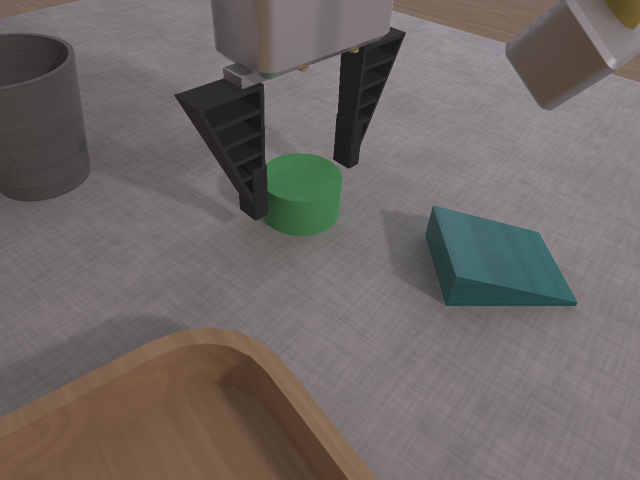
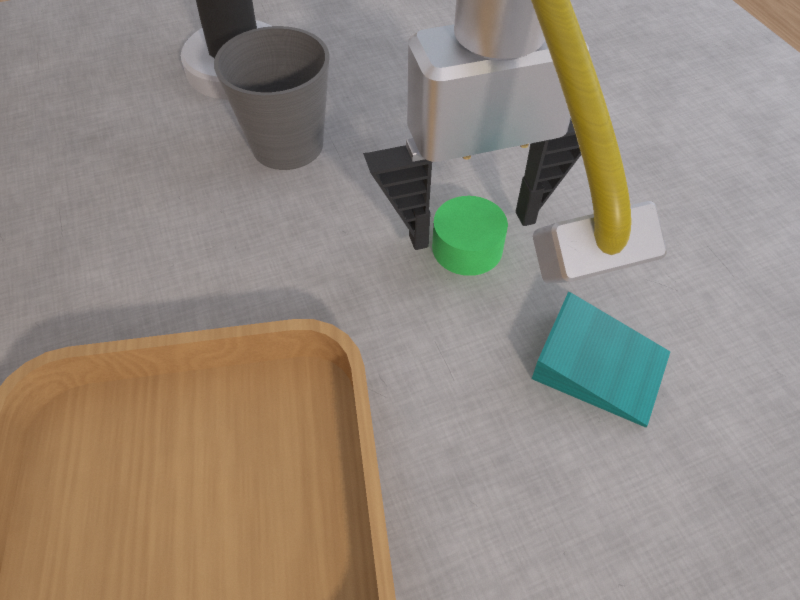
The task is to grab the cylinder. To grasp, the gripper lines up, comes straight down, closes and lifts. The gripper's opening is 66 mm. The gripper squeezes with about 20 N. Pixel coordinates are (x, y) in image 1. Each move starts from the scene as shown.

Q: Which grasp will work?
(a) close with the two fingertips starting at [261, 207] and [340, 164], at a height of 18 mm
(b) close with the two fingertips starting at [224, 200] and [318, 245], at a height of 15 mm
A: (a)

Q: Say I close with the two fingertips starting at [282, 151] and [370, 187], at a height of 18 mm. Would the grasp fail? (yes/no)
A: yes

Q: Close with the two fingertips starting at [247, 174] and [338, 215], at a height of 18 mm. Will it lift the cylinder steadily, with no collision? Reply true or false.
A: true

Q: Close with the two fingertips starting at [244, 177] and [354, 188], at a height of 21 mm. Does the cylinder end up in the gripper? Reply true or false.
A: true

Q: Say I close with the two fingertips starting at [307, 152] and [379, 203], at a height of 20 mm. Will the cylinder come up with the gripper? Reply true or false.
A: false

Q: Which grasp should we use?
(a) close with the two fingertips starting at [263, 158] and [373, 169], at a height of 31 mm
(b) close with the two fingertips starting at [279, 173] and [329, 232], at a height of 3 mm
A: (b)

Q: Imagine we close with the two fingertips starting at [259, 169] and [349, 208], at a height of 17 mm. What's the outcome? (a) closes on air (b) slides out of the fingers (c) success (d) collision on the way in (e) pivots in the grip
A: c

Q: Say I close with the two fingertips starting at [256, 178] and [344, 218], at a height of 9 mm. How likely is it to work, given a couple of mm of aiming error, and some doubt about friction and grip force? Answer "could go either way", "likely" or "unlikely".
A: likely
